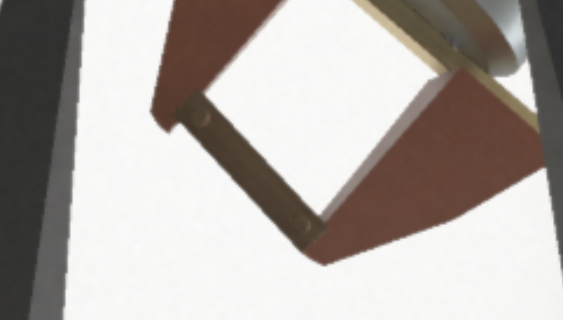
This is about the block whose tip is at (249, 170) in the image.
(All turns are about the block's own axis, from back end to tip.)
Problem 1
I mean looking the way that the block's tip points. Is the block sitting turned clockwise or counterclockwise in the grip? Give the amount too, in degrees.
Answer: Counterclockwise, 6°

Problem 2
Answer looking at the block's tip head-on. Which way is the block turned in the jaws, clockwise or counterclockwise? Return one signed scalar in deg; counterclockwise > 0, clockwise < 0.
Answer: -6

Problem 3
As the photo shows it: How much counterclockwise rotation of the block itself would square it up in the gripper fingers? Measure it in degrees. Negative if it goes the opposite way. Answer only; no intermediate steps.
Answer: 6

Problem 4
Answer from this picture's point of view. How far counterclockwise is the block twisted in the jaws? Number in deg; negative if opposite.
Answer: -6
